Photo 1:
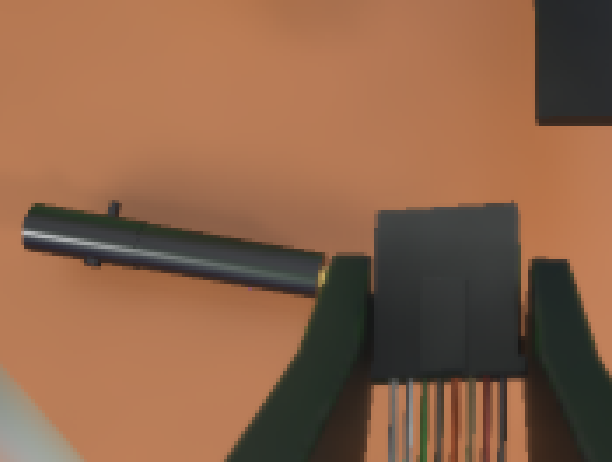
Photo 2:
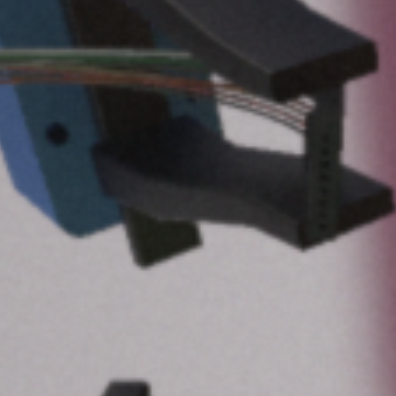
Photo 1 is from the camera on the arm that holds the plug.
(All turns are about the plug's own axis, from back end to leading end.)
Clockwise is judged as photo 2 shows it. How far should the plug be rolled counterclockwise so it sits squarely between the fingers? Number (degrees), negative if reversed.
10.4

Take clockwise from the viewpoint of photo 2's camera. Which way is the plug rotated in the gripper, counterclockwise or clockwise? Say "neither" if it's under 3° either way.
clockwise
